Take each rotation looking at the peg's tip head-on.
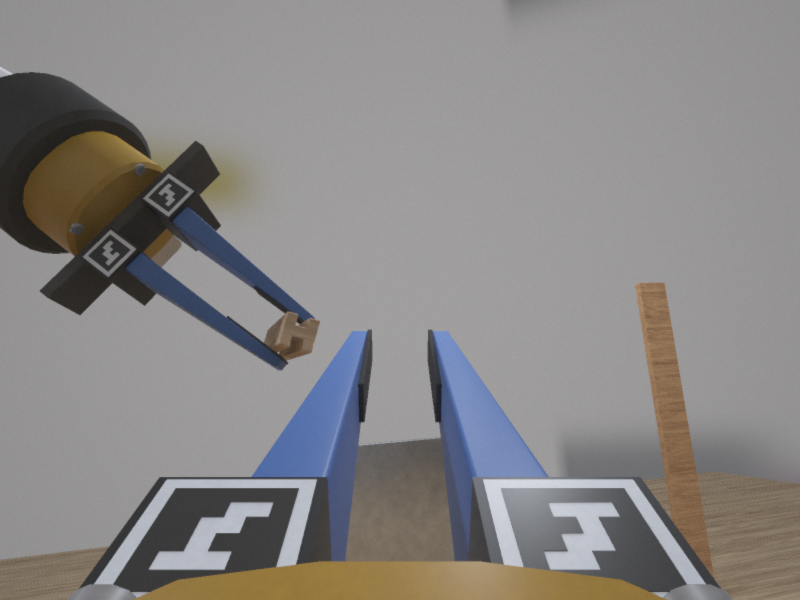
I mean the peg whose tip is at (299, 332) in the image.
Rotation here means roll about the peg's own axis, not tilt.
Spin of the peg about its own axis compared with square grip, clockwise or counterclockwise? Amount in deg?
23.3° counterclockwise
